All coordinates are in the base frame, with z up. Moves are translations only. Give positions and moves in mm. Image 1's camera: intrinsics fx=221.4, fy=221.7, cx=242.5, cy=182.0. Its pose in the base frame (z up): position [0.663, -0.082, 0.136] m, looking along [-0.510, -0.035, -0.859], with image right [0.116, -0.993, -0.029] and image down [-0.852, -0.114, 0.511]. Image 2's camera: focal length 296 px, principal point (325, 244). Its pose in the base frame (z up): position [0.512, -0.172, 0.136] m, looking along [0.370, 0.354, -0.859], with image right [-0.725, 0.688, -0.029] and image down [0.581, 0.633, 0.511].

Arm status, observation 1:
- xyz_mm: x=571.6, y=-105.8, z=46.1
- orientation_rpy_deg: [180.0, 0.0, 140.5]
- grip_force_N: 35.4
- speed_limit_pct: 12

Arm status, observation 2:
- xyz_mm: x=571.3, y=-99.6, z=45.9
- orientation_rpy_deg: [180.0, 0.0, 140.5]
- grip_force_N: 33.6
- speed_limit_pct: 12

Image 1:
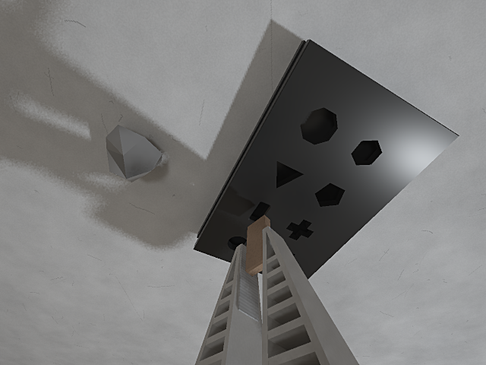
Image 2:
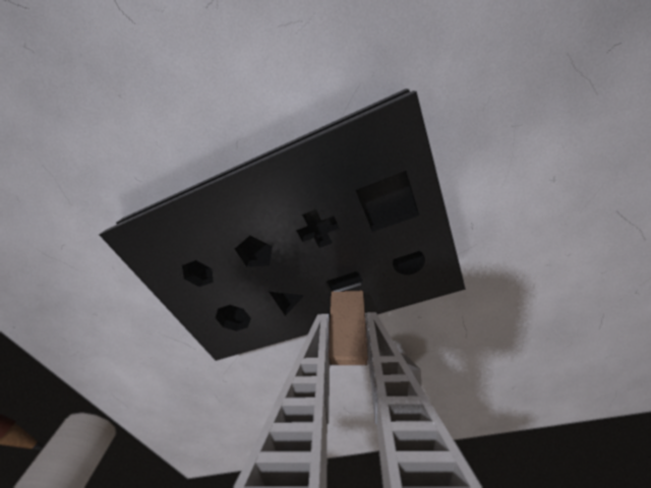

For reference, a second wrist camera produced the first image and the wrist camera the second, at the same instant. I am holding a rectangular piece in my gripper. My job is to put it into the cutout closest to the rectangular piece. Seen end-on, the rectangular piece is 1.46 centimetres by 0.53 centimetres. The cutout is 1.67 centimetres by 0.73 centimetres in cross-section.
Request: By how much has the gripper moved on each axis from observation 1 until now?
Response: x=-0.3, y=6.2, z=-0.2

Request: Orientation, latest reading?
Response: [180.0, 0.0, 140.5]

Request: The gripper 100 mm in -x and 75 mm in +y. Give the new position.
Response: x=471.3, y=-24.6, z=45.9

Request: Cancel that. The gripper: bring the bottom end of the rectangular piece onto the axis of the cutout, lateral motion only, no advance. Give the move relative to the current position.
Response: x=0.9, y=-0.7, z=0.0
